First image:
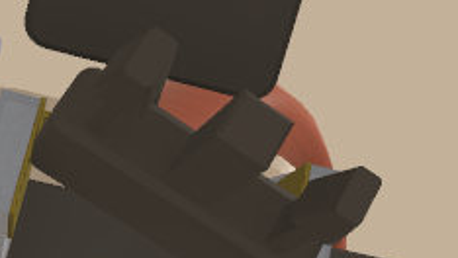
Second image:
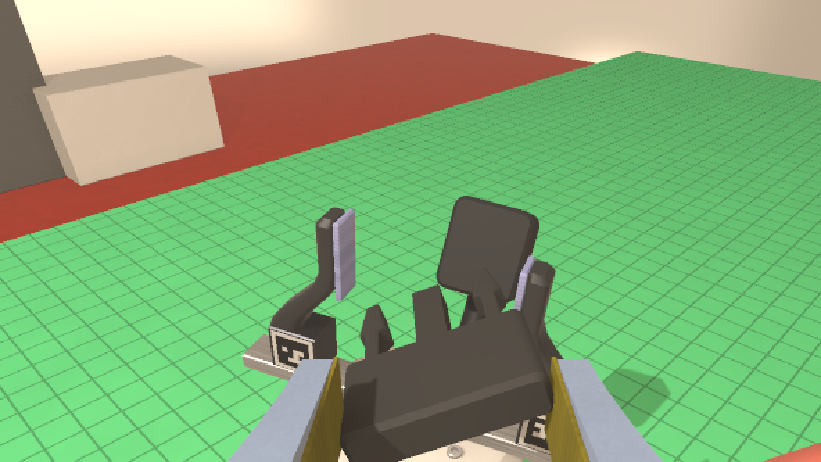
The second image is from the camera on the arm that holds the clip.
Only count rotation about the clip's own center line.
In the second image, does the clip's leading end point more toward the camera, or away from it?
away

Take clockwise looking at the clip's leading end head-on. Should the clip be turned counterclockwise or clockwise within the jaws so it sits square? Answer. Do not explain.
counterclockwise

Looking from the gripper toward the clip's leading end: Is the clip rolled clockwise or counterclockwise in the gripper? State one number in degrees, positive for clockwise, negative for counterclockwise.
-19

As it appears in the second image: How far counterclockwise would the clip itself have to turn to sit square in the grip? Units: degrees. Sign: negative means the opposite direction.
-19
